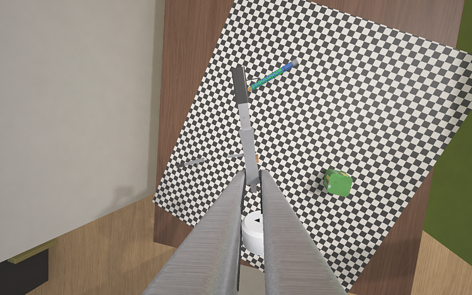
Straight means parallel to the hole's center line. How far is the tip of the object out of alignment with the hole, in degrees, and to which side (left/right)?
5 degrees, right
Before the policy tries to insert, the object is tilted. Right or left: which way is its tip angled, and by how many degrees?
Right, 5 degrees
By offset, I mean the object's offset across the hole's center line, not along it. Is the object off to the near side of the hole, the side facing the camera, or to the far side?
near
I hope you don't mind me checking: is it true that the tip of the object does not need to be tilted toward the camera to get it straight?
Yes
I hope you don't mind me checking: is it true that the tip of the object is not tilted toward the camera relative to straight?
No
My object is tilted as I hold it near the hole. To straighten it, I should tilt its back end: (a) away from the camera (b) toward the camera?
b
